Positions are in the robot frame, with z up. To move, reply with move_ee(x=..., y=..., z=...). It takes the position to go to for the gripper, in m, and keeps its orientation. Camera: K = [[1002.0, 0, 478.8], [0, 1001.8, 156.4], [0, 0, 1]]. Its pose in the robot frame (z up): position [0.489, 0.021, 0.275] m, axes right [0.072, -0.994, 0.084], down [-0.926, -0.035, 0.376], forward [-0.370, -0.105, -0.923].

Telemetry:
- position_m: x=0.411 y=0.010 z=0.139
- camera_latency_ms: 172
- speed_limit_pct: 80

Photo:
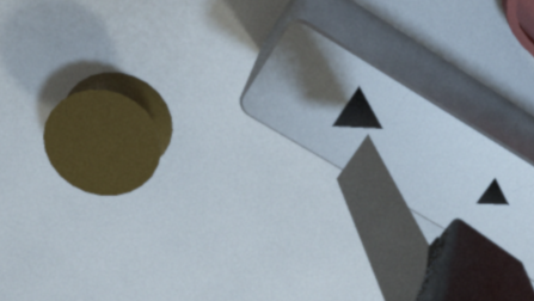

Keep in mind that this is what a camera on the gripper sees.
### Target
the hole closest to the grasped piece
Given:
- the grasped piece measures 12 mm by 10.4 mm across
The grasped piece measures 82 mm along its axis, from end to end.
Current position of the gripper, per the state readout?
x=0.411 y=0.010 z=0.139

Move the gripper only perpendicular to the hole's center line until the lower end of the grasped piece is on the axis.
move_ee(x=0.412, y=0.012, z=0.139)

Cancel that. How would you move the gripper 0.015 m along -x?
move_ee(x=0.396, y=0.010, z=0.139)
